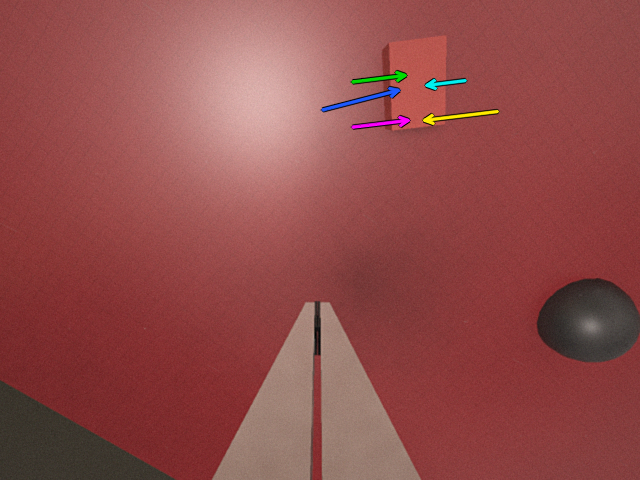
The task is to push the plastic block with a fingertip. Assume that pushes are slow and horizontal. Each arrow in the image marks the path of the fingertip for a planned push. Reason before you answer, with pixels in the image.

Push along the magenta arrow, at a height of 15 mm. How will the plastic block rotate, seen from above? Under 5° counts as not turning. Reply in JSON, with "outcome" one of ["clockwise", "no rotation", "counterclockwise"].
Center of mass: (412, 86)
Path: (353, 127) to (408, 120)
Looking along the push, its line passes 18 mm right of the center of mass.
Pushing on the right turns it counterclockwise.
Answer: {"outcome": "counterclockwise"}
